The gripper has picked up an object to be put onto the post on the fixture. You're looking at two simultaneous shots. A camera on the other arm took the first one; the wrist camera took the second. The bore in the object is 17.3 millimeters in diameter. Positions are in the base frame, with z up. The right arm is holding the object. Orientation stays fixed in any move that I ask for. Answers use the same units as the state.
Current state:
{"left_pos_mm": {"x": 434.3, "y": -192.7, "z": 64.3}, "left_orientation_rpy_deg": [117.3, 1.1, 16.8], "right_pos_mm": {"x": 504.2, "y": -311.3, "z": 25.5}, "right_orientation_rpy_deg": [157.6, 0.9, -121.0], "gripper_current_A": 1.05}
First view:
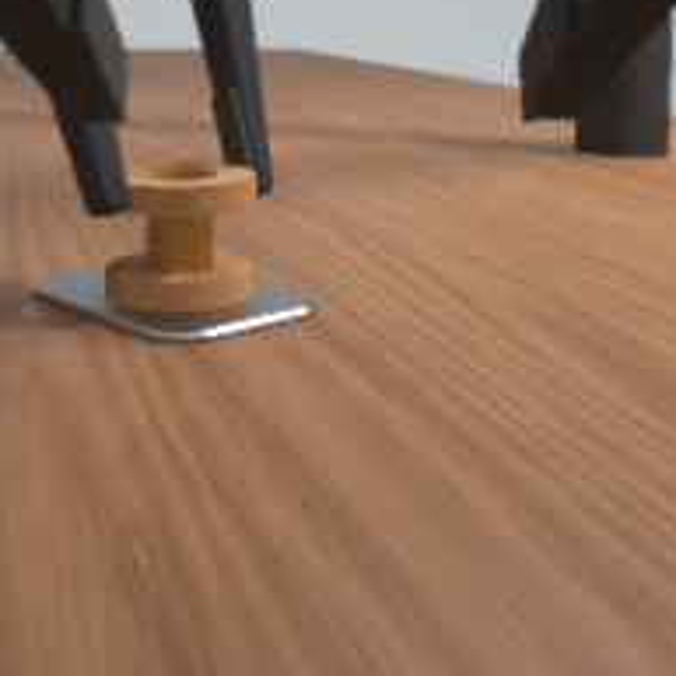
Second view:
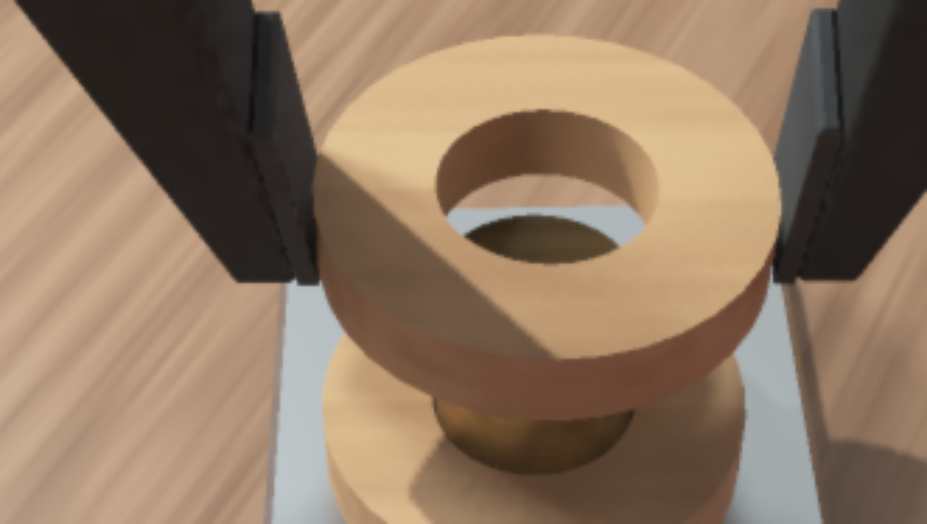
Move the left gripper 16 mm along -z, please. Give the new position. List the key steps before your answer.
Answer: Now at {"x": 434.3, "y": -192.7, "z": 64.3}
Move by {"x": 0.0, "y": 0.0, "z": -16.0}
x: 434.3 + 0.0 = 434.3
y: -192.7 + 0.0 = -192.7
z: 64.3 - 16.0 = 48.3
Final answer: {"x": 434.3, "y": -192.7, "z": 48.3}
